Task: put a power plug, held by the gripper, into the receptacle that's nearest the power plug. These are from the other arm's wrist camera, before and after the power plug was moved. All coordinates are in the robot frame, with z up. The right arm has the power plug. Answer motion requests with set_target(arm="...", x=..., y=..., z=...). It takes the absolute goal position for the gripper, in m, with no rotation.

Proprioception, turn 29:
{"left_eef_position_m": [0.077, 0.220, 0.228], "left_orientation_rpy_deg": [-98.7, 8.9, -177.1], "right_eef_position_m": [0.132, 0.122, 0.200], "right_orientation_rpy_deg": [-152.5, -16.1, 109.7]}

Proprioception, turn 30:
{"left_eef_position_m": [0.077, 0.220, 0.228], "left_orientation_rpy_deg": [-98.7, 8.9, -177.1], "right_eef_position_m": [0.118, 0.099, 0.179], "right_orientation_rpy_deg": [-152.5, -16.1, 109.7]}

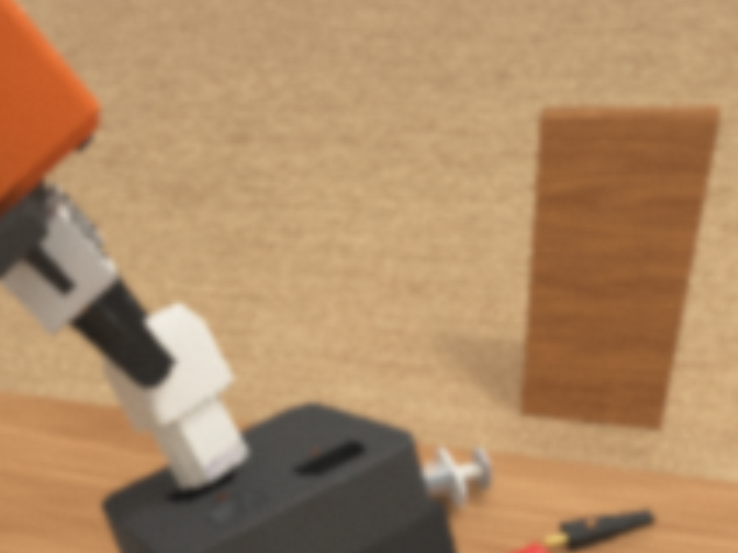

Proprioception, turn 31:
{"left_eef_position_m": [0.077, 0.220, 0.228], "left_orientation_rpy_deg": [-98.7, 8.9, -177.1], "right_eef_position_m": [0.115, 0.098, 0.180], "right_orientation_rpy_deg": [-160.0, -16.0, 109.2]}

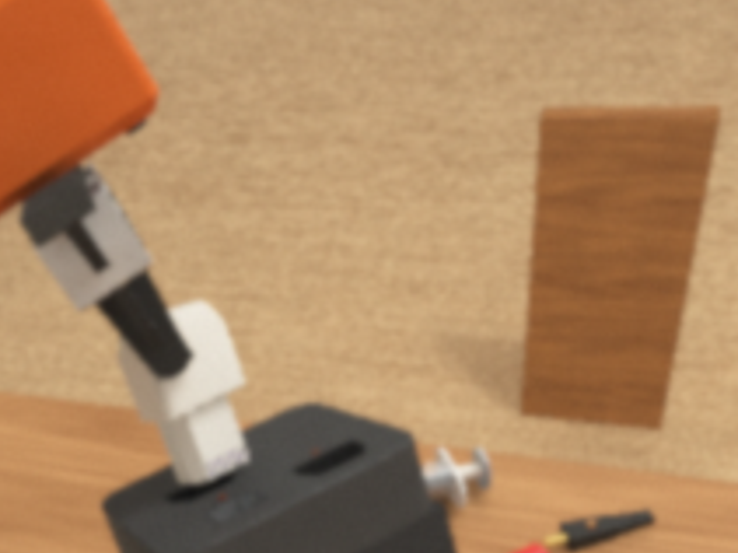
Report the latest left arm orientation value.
[-98.7, 8.9, -177.1]
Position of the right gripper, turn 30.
[0.118, 0.099, 0.179]
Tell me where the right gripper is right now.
[0.115, 0.098, 0.180]
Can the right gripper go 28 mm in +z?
set_target(arm="right", x=0.115, y=0.098, z=0.208)
